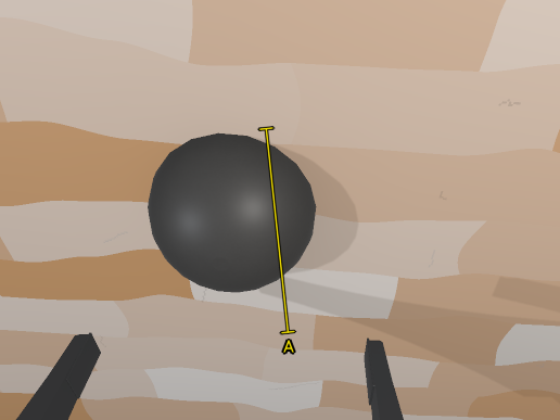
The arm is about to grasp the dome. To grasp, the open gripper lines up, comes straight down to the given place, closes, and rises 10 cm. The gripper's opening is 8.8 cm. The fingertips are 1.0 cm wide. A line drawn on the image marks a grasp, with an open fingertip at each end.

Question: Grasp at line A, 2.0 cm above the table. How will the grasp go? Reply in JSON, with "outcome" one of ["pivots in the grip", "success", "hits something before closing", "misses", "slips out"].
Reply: {"outcome": "slips out"}
